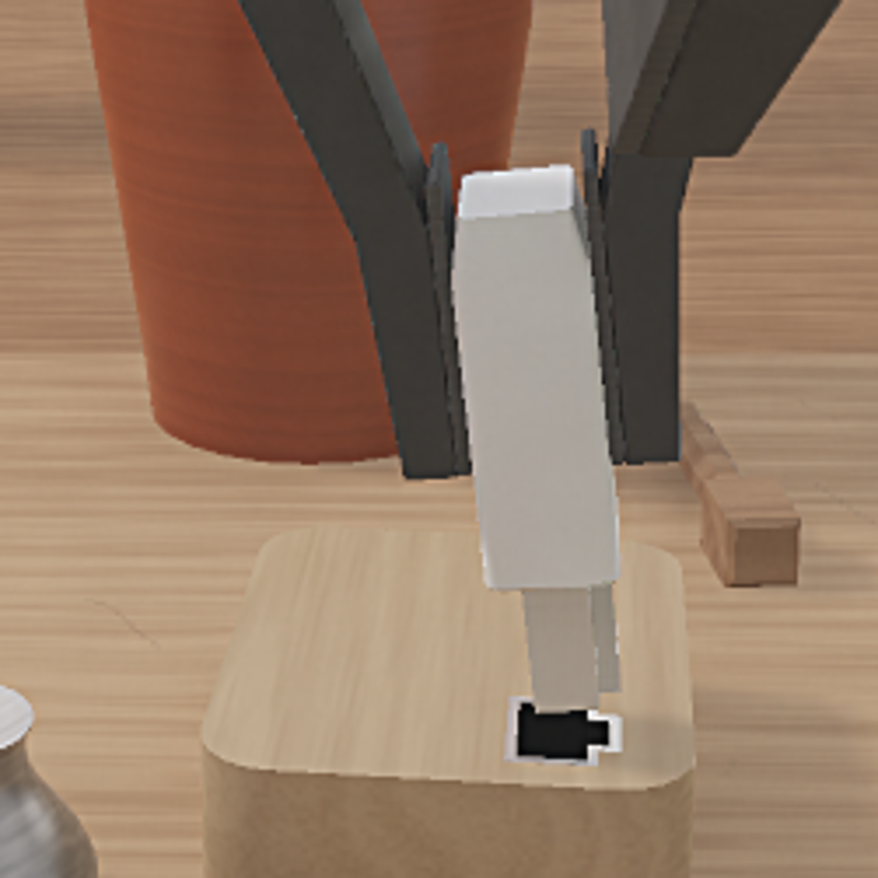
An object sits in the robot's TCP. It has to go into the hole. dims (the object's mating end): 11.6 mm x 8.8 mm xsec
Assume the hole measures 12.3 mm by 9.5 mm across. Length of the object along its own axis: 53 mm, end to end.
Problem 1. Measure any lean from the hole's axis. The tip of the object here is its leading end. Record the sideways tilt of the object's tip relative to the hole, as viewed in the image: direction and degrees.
Right, 6.6°
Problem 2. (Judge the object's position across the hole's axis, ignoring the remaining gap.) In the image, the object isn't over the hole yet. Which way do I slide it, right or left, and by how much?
Left, 1 mm
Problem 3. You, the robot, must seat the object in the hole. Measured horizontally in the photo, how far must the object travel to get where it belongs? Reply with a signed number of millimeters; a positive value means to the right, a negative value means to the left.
-1 mm
